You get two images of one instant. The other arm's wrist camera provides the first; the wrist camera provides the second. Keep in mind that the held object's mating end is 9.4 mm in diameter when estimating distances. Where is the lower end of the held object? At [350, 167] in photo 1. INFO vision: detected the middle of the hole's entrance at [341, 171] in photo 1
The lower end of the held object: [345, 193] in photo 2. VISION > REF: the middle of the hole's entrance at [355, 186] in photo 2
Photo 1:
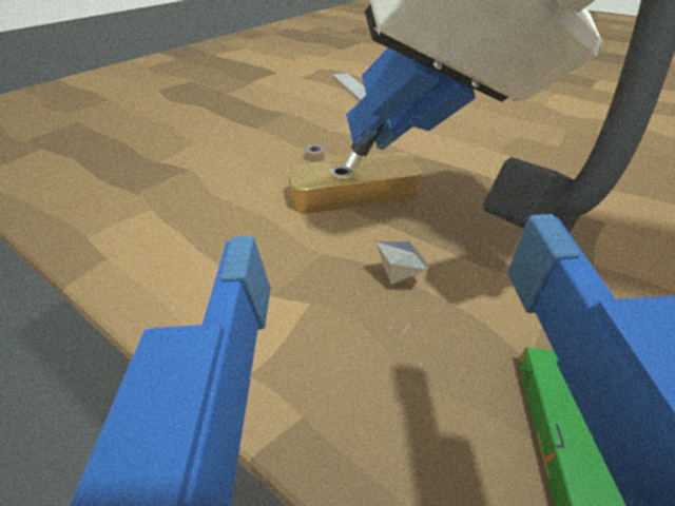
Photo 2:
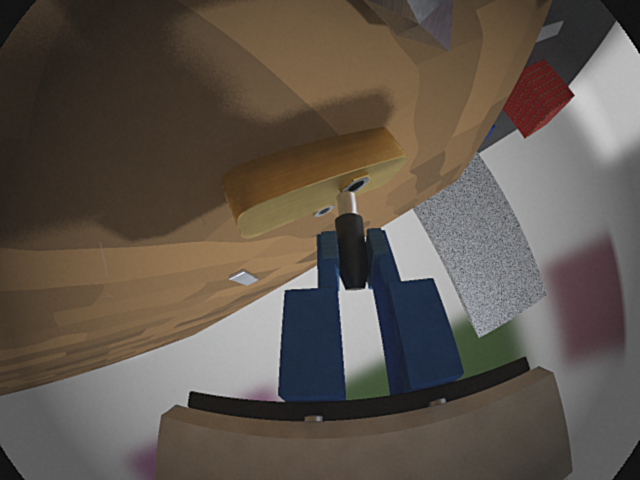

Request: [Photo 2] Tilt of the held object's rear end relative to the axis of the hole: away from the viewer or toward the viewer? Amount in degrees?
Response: 15° toward
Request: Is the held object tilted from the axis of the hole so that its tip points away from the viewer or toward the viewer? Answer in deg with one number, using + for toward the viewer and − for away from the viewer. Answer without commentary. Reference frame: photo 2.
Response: -15
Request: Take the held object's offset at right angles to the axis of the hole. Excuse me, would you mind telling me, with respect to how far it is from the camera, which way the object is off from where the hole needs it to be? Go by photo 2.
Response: Too near the camera
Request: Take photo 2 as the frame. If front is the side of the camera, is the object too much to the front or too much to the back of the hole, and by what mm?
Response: Too much to the front, 2.8 mm.
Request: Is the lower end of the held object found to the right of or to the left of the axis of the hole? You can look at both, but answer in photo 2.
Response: Left
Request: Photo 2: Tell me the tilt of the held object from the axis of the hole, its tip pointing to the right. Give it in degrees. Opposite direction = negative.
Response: 21
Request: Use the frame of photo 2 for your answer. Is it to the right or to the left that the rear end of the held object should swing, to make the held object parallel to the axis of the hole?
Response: Right
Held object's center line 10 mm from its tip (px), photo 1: [356, 155]
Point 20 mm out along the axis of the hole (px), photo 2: [376, 220]
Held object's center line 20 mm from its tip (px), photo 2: [349, 231]
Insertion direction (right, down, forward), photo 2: [-0.46, -0.87, 0.16]
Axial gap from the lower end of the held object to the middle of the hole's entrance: 1.5 mm
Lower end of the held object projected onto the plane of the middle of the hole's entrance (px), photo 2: [344, 191]
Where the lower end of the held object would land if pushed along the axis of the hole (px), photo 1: [350, 169]
